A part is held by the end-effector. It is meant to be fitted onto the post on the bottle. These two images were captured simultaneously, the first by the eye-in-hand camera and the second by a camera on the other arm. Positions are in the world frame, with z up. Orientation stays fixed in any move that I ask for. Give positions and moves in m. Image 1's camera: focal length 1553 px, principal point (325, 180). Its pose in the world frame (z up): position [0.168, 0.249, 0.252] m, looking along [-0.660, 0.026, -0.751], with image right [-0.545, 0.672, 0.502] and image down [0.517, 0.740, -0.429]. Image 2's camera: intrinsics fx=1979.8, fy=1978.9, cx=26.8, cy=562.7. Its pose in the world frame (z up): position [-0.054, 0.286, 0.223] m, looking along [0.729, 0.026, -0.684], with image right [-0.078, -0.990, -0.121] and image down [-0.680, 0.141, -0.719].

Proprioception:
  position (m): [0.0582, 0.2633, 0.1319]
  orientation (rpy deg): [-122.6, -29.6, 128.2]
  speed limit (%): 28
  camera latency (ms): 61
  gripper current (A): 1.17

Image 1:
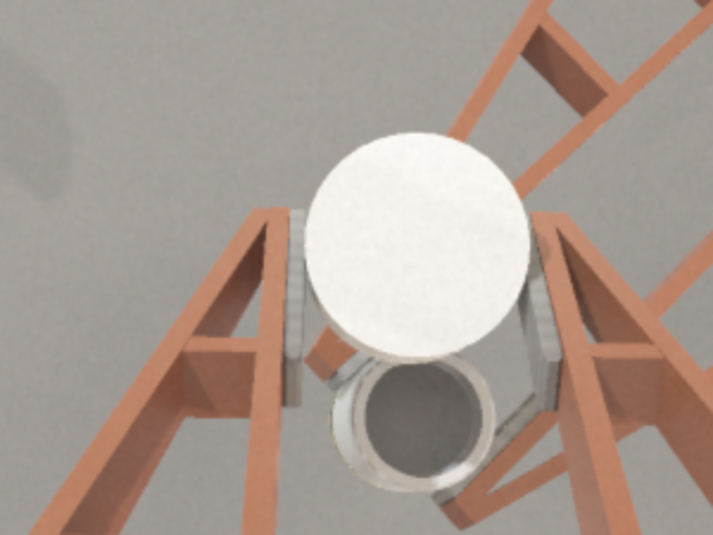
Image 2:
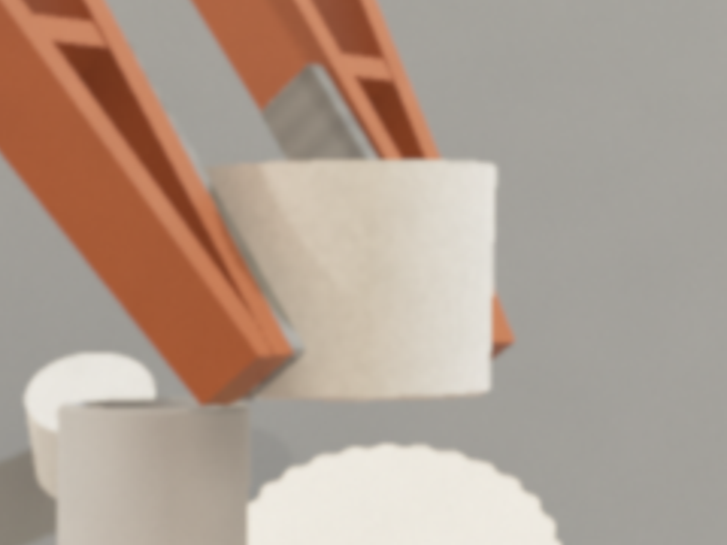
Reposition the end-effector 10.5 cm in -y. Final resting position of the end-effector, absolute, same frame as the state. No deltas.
[0.0582, 0.1583, 0.1319]
